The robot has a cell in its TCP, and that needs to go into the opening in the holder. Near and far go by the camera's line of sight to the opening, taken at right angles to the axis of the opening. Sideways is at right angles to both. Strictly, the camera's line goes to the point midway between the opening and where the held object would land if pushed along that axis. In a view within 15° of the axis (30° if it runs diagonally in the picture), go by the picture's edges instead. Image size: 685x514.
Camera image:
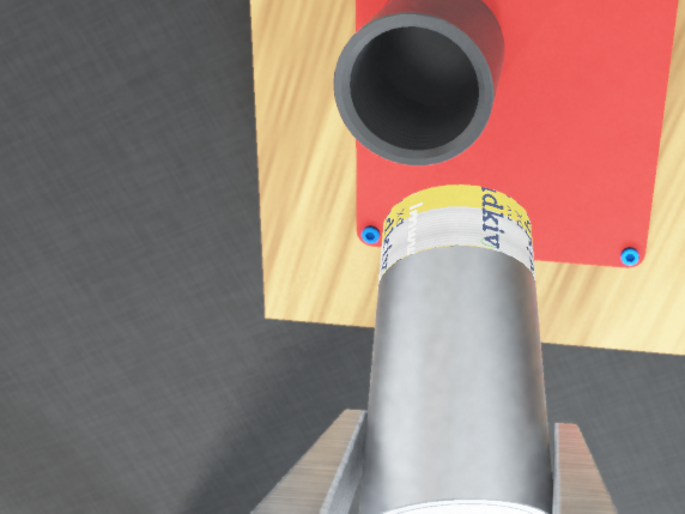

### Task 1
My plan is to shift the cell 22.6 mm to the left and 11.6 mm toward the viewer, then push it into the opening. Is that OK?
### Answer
Not yet. Tilt the cell's rear end 15° to the left and 23° toward the viewer, pivoting on its tip. Then make that move, and slide it straight in.
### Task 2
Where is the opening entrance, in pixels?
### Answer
[412, 92]
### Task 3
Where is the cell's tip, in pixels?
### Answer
[457, 229]
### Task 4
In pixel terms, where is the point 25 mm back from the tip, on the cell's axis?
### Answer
[457, 333]
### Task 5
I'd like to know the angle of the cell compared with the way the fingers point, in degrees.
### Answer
30°
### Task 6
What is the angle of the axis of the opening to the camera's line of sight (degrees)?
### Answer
21°
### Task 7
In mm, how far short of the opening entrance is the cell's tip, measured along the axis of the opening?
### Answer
38.9 mm
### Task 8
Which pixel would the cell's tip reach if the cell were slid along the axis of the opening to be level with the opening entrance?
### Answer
[475, 159]
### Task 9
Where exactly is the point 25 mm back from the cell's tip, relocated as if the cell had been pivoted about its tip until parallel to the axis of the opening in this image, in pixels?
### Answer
[440, 292]
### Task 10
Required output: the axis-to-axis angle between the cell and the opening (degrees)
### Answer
27°
